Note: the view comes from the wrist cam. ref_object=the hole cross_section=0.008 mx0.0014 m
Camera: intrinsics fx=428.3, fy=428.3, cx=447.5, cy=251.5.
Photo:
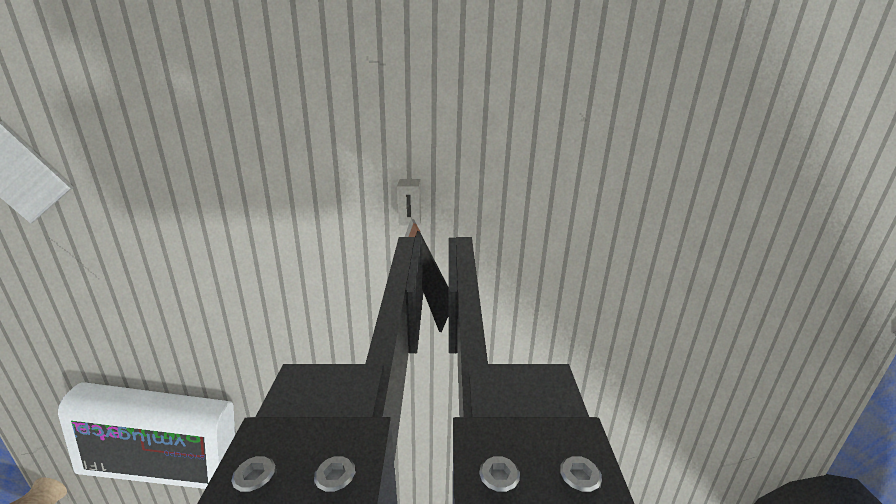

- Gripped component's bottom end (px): (408, 230)
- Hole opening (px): (408, 206)
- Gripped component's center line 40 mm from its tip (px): (438, 297)
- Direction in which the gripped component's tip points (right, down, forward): [-0.24, -0.40, 0.89]
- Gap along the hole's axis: 21.9 mm
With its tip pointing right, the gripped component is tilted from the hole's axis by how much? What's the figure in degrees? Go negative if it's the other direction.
-13
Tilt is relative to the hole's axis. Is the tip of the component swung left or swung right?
It's swung left.
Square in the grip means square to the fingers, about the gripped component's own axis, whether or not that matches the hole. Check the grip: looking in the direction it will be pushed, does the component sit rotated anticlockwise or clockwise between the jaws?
It sits rotated clockwise between the jaws.
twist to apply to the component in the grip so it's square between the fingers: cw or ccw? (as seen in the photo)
ccw
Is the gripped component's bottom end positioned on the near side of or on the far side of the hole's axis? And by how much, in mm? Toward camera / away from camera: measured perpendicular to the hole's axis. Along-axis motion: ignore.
Near side, 0.5 mm
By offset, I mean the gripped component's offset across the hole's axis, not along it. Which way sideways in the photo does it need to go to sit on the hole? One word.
left
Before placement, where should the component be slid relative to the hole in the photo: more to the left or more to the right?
It should be slid more to the left.
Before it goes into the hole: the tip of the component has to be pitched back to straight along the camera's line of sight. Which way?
Toward the lens
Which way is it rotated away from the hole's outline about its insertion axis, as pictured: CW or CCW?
CW
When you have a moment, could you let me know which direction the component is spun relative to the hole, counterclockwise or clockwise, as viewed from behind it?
Clockwise
